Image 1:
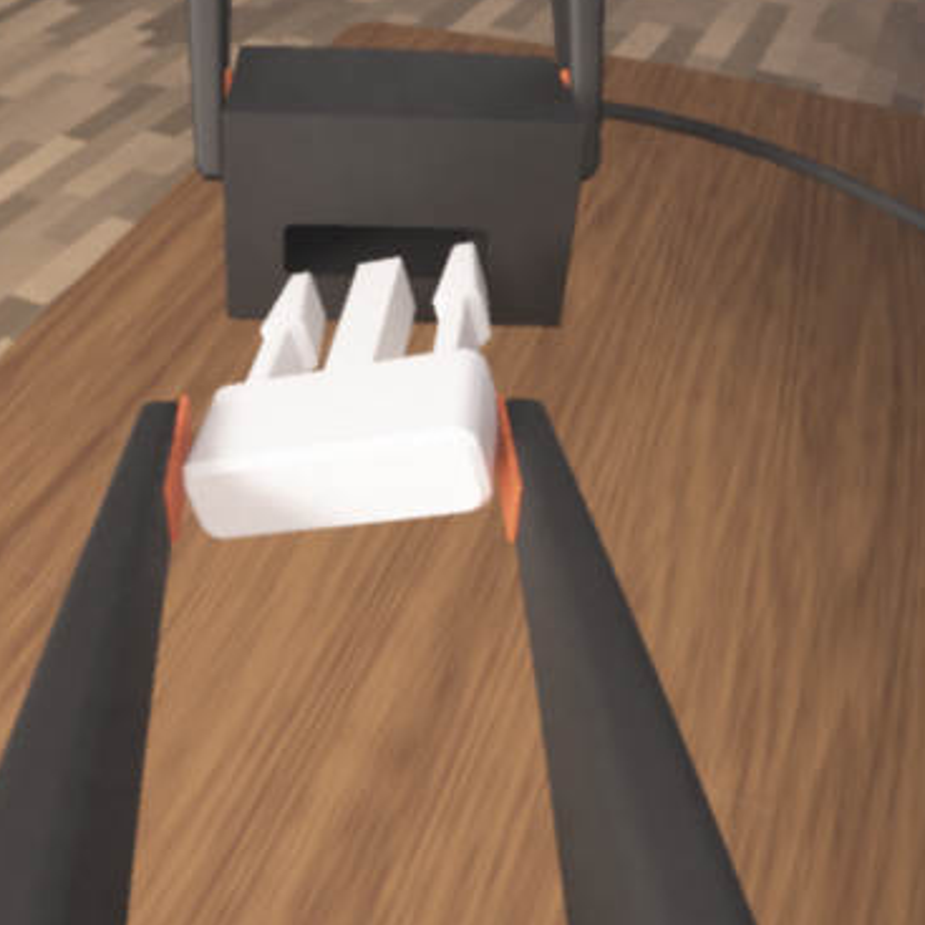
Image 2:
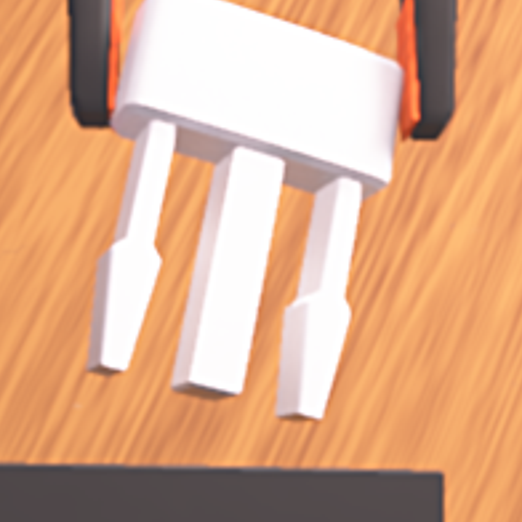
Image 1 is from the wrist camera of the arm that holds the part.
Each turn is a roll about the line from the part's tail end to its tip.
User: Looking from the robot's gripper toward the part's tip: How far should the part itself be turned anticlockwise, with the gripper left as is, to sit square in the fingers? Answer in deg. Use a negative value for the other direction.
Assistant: -16

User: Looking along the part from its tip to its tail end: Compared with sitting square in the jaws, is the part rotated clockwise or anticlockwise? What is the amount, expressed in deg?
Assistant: clockwise, 16°

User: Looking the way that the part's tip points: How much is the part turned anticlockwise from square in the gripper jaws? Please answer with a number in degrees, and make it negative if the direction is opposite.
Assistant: +16

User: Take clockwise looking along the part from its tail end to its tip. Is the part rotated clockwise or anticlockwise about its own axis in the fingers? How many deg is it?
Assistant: anticlockwise, 16°
